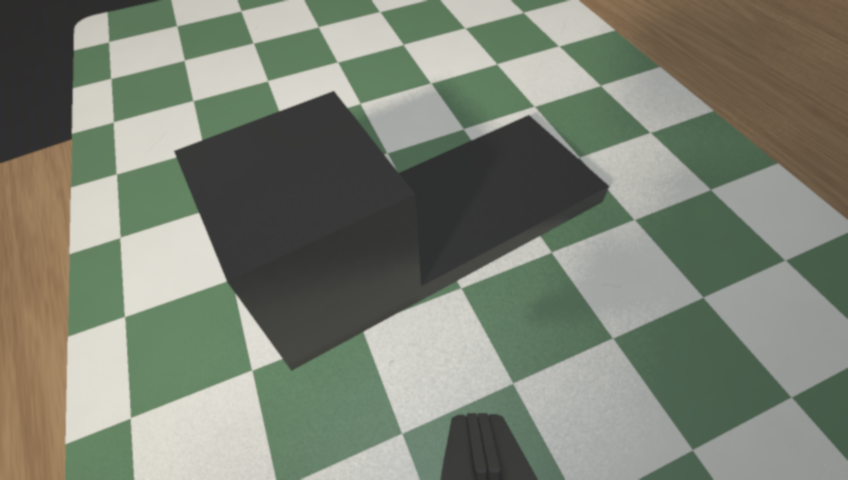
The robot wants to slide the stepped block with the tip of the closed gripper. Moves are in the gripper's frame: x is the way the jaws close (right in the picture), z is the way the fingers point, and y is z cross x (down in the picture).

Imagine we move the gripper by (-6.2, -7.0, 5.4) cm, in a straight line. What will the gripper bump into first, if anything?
The stepped block
